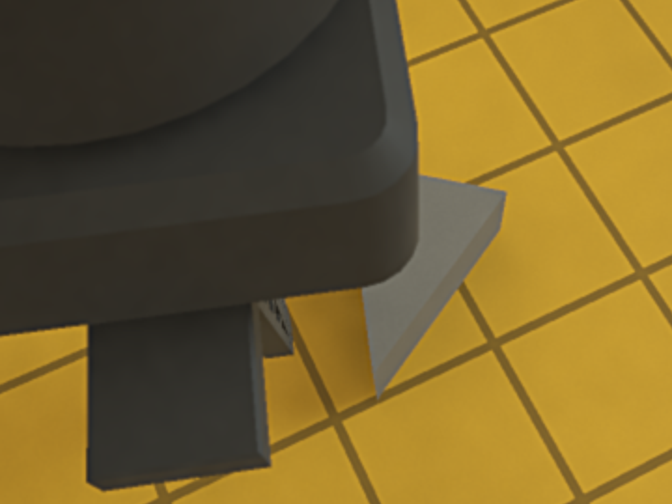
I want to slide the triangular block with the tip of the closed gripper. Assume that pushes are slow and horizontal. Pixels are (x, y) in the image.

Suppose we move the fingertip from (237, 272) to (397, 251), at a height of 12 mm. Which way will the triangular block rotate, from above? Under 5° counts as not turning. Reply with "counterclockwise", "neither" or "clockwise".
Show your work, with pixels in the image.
In the image, it goes mostly right.
The center of mass is at (409, 255). Projected to the push's height, it's at (409, 250).
The push's line passes through the center of mass.
Pushing right, through the center of mass, slides it with almost no turn.
Answer: neither
